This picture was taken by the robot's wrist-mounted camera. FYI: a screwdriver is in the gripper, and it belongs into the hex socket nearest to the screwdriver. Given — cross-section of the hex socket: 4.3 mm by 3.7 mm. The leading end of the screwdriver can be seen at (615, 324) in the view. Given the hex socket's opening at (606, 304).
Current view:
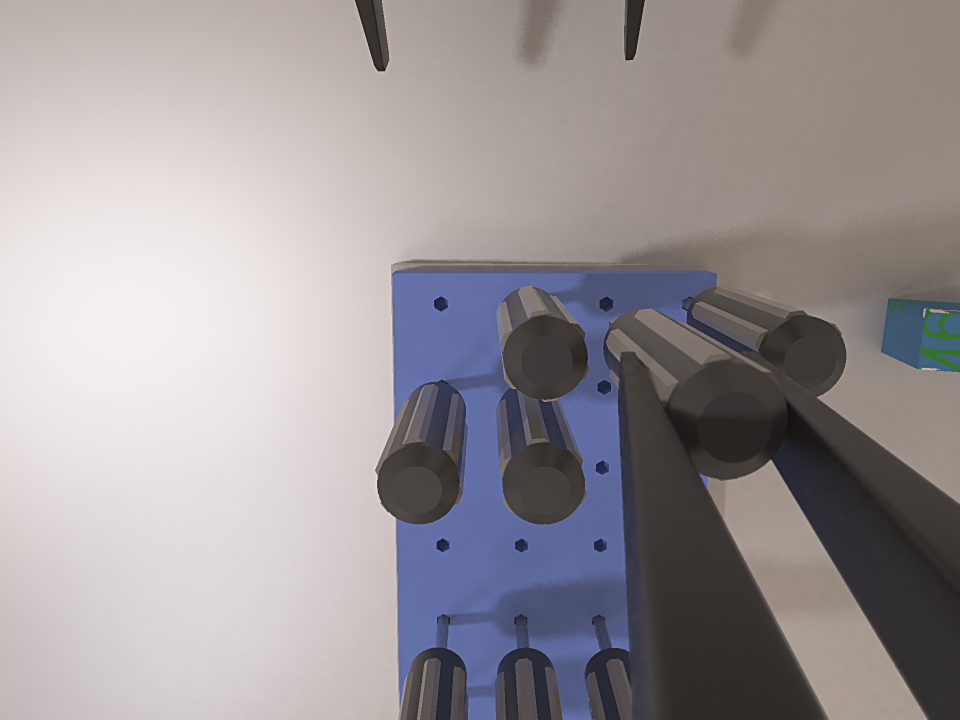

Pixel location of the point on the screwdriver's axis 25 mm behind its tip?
(634, 340)

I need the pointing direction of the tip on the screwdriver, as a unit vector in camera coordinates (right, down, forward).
[0.00, -0.17, 0.99]

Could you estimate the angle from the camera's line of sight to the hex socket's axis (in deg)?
10

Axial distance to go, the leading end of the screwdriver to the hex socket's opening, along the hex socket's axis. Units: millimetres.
Hard to tell from nearly end-on: probably 36 to 62 mm. A side view would help.

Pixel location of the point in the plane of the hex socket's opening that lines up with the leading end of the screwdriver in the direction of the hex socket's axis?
(593, 304)

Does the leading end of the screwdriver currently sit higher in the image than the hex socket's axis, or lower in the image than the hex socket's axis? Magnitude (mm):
0.0 mm
